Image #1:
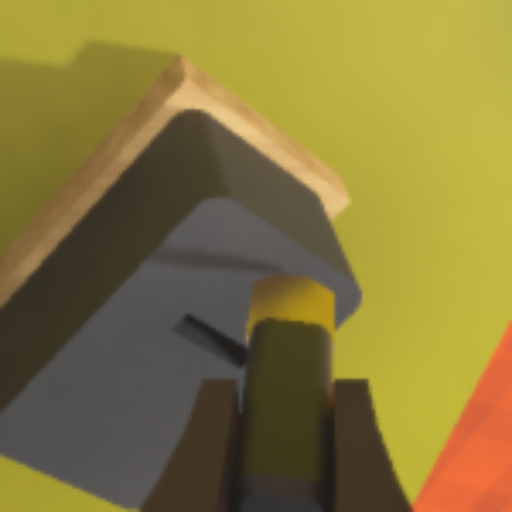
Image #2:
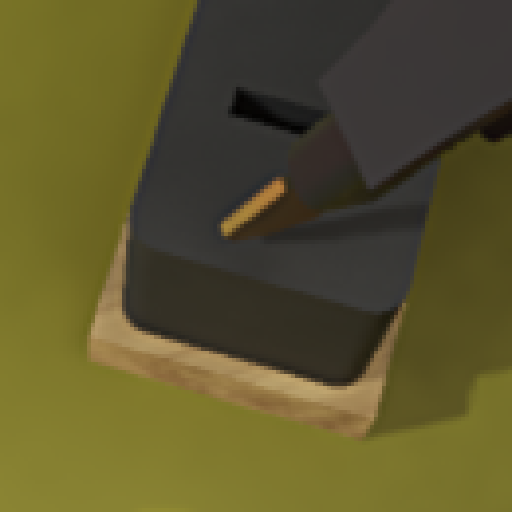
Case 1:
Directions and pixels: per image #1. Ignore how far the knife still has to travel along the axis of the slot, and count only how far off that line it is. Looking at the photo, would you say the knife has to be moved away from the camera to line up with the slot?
Yes
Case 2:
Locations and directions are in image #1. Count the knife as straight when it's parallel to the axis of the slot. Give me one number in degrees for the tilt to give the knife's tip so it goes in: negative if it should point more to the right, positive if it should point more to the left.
+10°
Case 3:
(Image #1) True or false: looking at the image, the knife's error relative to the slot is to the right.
True
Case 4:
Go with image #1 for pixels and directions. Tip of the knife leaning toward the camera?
No
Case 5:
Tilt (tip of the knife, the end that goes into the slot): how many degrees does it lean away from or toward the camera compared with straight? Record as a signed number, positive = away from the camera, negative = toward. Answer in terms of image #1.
15°
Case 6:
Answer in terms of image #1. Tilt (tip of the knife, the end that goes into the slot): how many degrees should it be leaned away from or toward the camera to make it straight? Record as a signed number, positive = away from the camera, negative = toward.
-15°
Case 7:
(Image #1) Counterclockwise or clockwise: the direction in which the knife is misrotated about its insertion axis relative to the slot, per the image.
counterclockwise
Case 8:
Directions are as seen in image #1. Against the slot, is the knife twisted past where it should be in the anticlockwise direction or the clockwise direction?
anticlockwise
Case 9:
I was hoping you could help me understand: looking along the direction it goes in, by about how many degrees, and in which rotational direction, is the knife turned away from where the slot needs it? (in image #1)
35° counterclockwise
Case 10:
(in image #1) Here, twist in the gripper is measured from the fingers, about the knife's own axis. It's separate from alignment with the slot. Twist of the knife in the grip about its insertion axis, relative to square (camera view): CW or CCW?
CW
